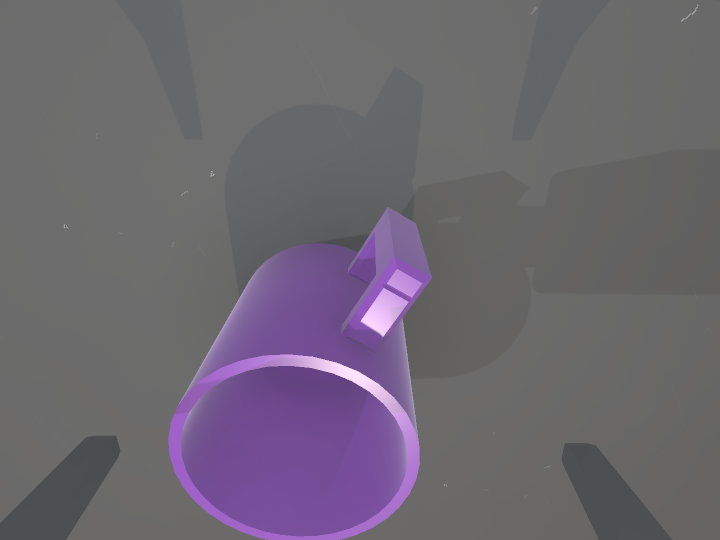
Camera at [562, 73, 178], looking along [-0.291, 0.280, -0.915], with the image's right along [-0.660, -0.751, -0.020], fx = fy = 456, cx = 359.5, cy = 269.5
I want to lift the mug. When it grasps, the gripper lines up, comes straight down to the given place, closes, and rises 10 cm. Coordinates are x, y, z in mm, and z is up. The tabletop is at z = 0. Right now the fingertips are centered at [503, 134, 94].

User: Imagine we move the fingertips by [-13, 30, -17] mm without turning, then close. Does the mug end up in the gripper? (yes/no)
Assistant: yes
